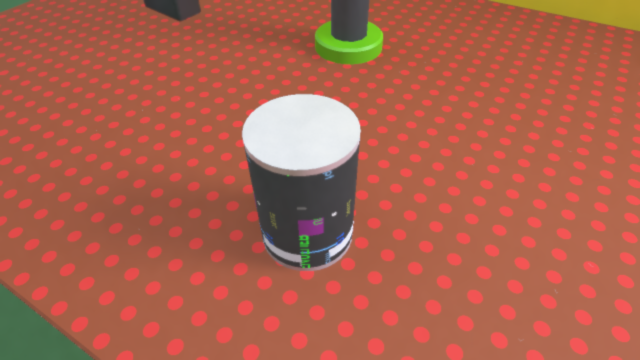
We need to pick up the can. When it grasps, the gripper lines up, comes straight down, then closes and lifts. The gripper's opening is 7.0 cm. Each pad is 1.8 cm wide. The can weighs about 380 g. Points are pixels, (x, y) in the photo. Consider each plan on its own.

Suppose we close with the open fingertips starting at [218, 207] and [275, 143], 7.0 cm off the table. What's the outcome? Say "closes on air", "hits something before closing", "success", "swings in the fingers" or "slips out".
hits something before closing

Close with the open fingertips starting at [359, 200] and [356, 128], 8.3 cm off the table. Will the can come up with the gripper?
No.
